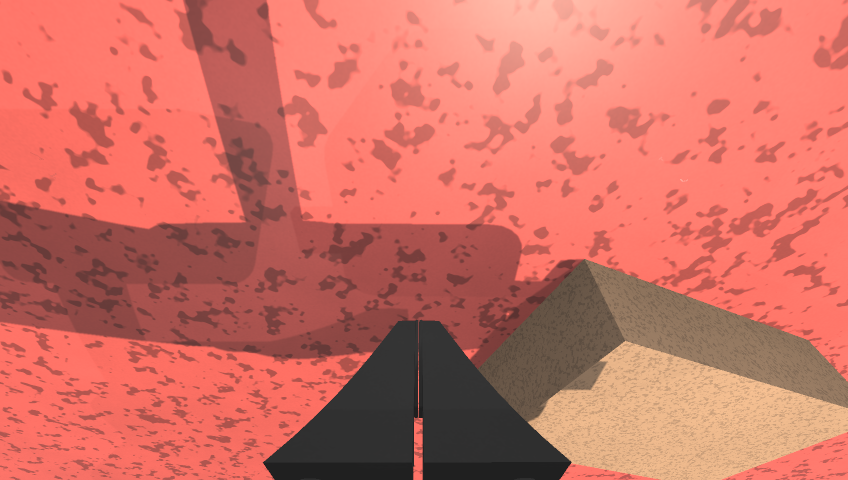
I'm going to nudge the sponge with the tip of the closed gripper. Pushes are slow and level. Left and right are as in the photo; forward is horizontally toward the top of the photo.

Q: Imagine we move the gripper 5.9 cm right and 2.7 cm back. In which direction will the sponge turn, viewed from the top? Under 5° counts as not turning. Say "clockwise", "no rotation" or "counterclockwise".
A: no rotation
